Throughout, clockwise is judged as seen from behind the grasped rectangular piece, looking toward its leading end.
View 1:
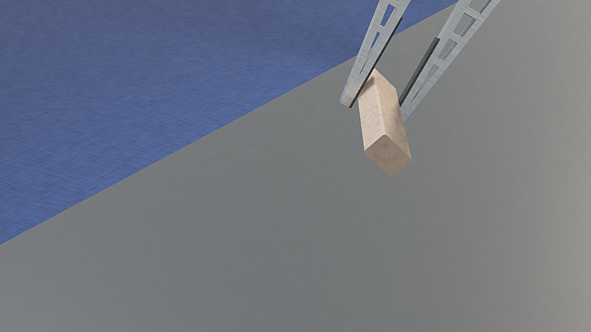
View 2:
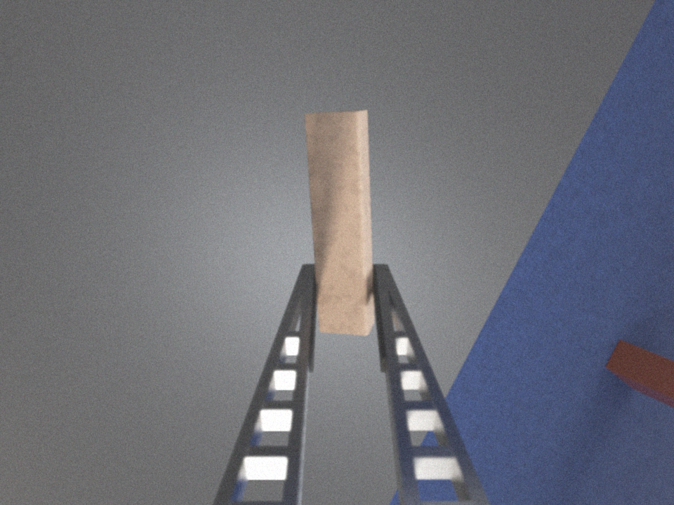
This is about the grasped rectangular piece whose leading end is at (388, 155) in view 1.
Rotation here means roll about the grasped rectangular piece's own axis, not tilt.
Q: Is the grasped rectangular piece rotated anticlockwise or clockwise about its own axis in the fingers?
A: Anticlockwise
